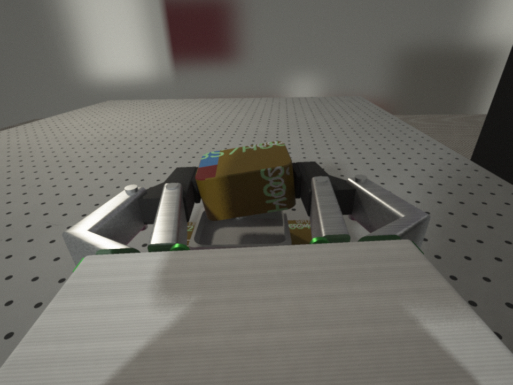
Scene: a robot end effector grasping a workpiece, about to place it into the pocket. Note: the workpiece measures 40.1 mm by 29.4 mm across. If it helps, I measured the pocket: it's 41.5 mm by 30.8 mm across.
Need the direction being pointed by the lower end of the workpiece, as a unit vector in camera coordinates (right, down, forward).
[0.16, 0.85, 0.50]
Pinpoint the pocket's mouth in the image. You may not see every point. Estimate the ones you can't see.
(241, 223)
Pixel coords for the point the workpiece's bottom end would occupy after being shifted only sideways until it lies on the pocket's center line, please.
(240, 204)
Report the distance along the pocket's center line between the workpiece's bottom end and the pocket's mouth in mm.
11 mm
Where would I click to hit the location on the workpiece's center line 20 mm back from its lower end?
(243, 160)
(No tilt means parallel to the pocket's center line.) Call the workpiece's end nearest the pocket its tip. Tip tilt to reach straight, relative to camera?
2° toward the camera.
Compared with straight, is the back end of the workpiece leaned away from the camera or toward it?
Toward the camera
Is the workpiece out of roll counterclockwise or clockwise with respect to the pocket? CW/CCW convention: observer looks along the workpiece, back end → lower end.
Counterclockwise
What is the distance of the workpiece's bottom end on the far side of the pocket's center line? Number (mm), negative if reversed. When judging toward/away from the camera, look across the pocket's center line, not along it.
6
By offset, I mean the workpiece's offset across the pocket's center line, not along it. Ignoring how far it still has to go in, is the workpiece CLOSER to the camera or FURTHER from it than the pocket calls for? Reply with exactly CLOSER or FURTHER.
FURTHER
